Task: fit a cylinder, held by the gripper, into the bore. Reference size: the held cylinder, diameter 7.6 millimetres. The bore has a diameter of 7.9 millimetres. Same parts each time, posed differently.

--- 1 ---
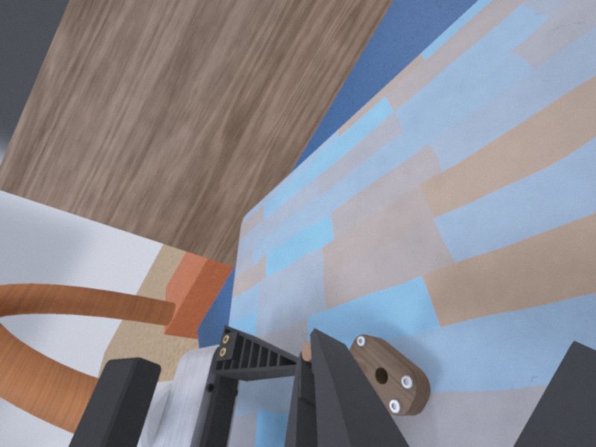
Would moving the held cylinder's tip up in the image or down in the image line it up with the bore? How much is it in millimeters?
1.8 mm down
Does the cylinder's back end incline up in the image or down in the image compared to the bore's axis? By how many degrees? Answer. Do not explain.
6° up
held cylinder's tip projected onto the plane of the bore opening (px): [383, 372]

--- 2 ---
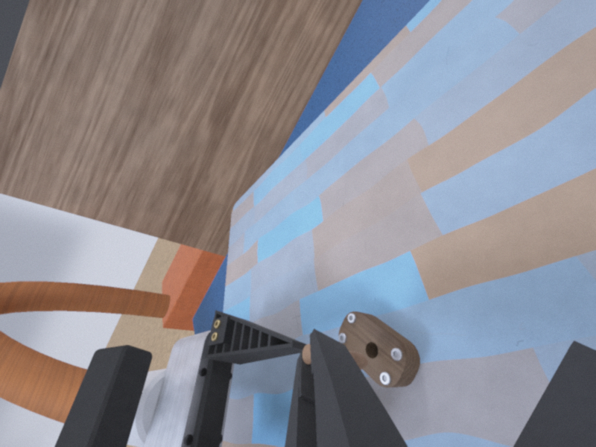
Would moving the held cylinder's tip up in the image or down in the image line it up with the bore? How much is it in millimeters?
5.6 mm up
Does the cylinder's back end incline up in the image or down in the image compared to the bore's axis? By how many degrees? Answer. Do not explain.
3° up
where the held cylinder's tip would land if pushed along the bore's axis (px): [373, 362]

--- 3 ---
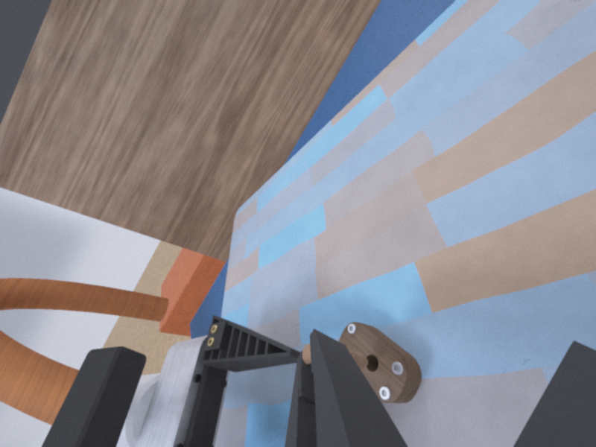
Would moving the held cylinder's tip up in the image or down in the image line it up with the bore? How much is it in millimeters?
0.0 mm
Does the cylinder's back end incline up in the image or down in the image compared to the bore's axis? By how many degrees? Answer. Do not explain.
0°
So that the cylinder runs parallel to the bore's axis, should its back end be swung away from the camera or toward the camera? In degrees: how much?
0°
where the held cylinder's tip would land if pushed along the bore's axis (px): [371, 362]

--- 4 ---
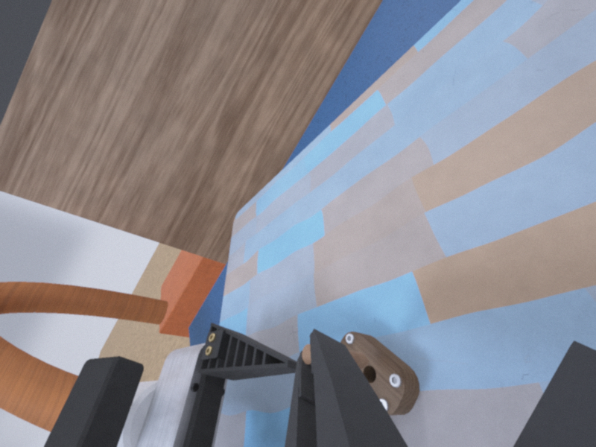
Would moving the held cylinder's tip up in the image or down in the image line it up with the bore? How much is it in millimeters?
5.4 mm down
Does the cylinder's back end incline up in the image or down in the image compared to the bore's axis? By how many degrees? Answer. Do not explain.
0°
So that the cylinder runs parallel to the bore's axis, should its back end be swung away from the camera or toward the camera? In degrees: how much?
1° toward
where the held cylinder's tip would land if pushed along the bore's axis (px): [373, 362]

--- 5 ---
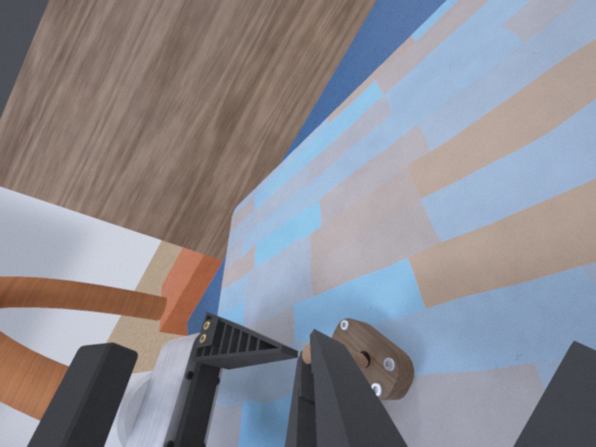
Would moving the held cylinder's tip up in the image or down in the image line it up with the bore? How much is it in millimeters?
1.2 mm up
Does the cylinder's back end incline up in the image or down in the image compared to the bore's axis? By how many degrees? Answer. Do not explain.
0°
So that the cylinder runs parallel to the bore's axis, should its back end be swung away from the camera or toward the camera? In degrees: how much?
0°
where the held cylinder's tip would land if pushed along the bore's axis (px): [365, 362]

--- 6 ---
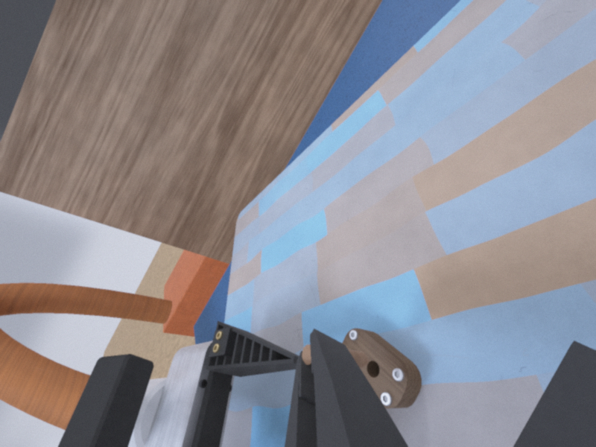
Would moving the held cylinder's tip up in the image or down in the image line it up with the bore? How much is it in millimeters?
3.6 mm down
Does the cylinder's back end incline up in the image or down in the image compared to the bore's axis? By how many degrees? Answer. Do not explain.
1° down
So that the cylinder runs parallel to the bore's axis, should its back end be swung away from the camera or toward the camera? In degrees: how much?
1° toward
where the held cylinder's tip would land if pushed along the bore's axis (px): [378, 361]

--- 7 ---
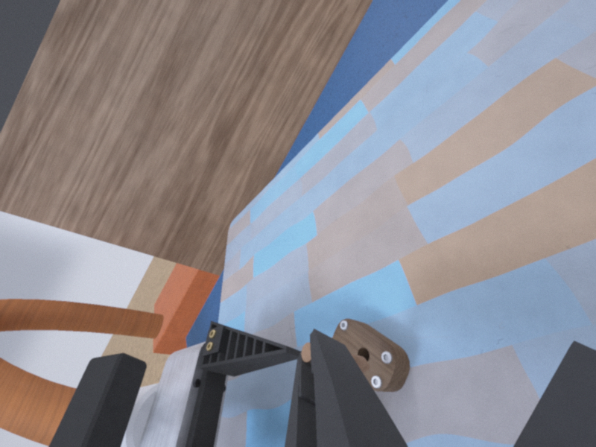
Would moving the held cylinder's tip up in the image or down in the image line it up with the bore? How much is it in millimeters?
4.8 mm up
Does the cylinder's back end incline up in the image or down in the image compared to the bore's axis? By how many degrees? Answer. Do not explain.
4° up
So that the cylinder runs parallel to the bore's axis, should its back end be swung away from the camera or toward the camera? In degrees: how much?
3° toward
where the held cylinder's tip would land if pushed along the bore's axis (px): [377, 367]

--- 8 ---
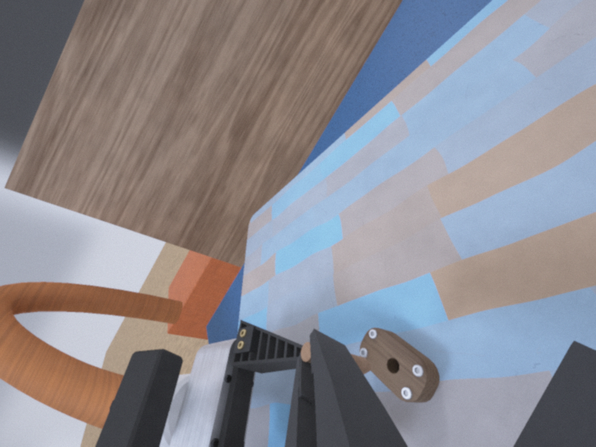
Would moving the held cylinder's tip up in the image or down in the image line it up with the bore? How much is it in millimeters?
2.4 mm up
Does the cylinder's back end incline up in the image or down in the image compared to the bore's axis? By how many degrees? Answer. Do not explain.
4° up
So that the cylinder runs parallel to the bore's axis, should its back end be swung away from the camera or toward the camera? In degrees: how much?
4° toward
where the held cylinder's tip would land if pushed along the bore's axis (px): [399, 371]
